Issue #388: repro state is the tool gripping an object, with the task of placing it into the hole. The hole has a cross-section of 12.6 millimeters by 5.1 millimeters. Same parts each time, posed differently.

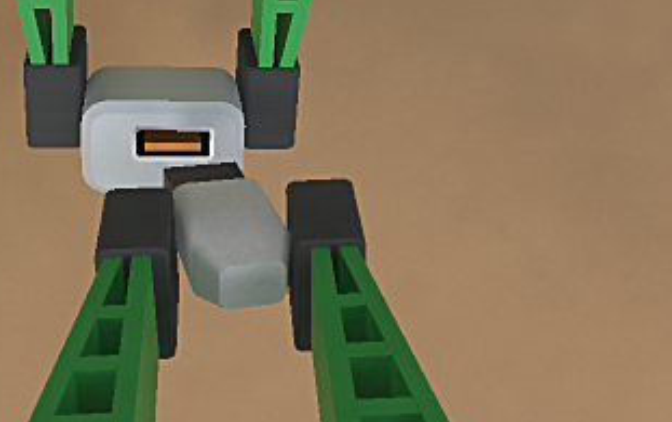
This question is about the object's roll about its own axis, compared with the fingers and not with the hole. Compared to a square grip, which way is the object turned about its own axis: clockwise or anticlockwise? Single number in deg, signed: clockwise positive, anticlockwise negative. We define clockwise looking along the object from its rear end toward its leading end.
2.9
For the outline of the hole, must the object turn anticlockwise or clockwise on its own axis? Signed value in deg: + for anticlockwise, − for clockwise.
-1.4
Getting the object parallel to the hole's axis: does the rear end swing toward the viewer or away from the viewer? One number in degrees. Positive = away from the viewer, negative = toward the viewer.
2.1
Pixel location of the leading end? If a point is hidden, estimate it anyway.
[200, 176]
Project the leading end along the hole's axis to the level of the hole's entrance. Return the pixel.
[196, 144]
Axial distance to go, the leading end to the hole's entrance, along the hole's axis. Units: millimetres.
12.1 mm

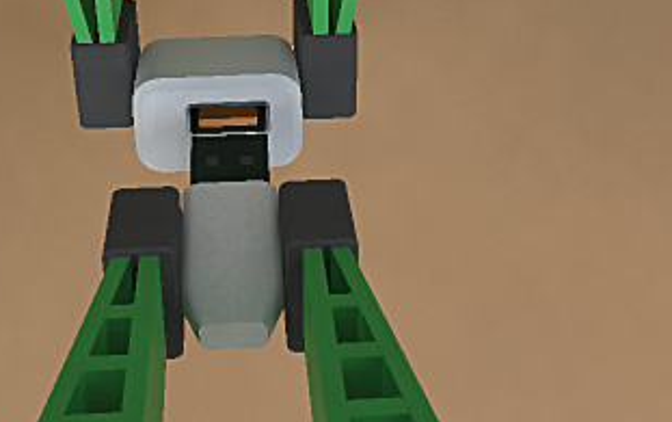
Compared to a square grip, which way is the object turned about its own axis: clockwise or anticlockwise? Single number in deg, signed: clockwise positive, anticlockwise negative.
-0.1
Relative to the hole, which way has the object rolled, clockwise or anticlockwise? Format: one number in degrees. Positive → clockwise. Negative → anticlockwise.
0.0
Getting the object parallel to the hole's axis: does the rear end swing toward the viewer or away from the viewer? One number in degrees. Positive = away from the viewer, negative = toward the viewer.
-18.3
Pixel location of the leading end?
[229, 143]
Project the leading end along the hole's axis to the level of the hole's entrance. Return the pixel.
[229, 119]
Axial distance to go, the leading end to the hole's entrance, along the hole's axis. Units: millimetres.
8.1 mm

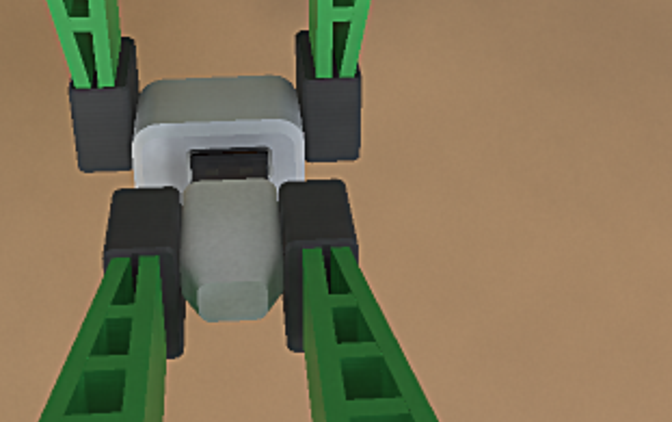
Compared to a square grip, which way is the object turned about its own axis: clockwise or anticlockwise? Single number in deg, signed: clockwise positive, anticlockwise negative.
0.0
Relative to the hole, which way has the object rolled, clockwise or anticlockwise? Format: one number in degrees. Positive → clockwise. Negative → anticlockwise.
0.0
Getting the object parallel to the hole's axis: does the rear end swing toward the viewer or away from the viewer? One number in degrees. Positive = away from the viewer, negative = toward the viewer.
0.0
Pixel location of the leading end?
[229, 165]
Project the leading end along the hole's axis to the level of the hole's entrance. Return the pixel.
[229, 165]
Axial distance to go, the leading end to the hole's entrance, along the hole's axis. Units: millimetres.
0.2 mm

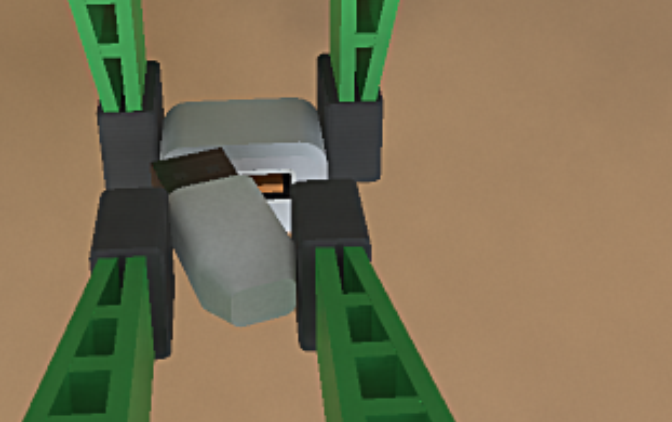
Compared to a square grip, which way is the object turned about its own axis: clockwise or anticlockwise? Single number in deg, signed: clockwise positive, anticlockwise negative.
0.6
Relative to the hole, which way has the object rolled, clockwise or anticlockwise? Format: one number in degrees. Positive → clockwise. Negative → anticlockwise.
0.0
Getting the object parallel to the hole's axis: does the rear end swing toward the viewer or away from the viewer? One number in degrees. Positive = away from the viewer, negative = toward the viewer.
-2.9
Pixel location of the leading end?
[186, 165]
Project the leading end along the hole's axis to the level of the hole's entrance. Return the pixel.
[187, 156]
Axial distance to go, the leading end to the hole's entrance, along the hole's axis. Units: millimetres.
2.8 mm

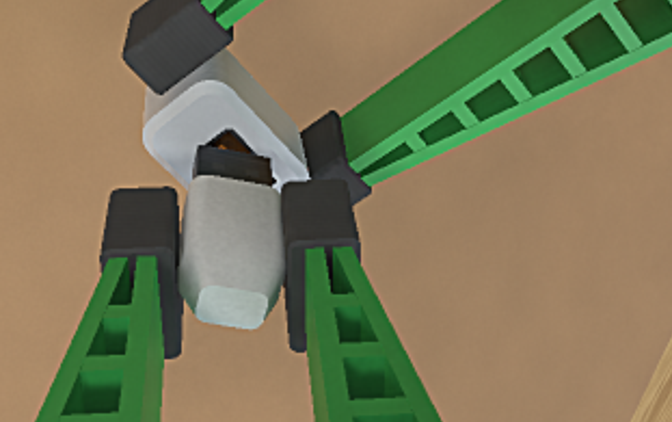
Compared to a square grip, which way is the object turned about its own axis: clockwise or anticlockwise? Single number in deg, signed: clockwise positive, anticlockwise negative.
14.8
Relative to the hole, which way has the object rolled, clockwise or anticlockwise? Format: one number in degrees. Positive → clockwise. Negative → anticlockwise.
-37.5
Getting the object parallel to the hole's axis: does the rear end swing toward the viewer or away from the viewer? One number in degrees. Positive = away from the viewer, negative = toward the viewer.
-4.0
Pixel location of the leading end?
[232, 161]
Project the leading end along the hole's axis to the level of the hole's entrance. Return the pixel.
[231, 153]
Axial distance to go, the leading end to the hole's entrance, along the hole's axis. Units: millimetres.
2.7 mm

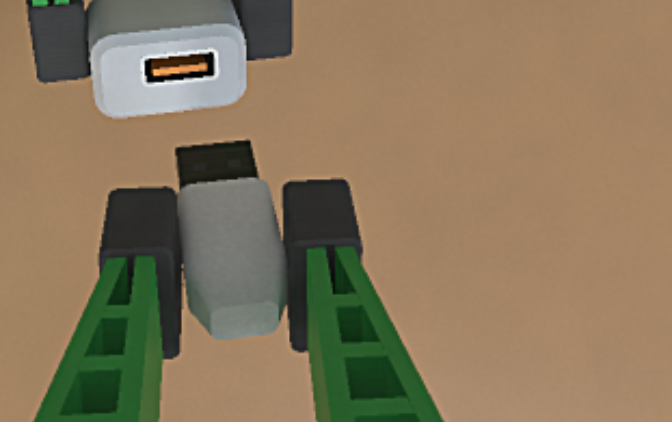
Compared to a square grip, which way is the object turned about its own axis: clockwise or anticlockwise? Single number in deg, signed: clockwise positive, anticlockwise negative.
1.0
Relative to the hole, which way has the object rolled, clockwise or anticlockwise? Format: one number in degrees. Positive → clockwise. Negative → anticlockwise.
0.0
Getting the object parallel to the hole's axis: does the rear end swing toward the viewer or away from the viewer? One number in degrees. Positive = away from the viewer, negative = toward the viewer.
-3.7
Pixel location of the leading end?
[213, 153]
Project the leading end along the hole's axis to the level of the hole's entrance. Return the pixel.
[191, 69]
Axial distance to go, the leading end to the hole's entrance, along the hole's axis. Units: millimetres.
26.4 mm

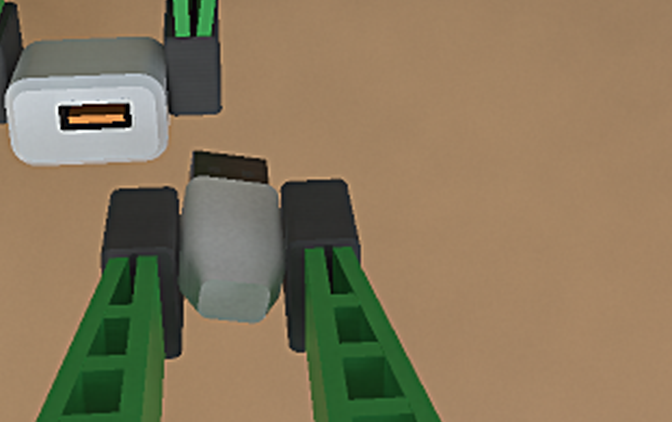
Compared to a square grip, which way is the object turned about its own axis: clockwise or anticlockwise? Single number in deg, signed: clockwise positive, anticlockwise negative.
11.8
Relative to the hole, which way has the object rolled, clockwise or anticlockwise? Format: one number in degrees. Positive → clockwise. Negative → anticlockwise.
11.8
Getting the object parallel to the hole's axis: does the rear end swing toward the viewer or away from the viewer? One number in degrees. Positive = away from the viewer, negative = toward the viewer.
0.1
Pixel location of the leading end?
[228, 165]
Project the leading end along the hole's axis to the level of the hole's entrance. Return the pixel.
[226, 113]
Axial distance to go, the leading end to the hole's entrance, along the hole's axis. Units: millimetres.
18.3 mm

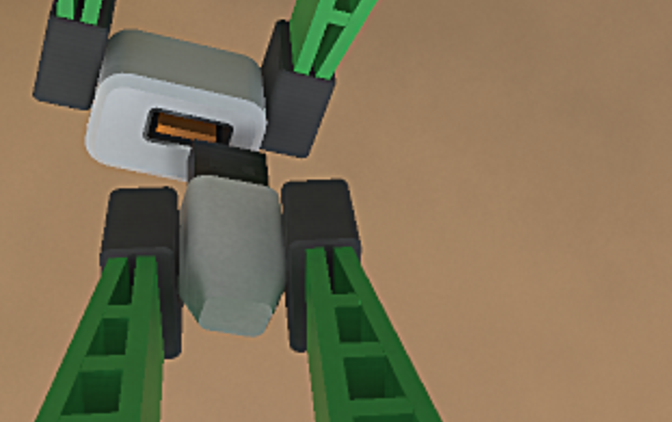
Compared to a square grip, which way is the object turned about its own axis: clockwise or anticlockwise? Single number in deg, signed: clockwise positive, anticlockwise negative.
17.7
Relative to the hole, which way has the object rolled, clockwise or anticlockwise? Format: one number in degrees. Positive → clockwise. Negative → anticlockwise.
0.3
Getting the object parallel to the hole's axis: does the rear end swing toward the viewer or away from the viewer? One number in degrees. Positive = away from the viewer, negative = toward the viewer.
-5.1
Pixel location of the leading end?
[226, 156]
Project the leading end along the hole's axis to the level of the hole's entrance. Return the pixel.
[226, 146]
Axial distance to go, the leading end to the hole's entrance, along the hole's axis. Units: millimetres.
3.0 mm
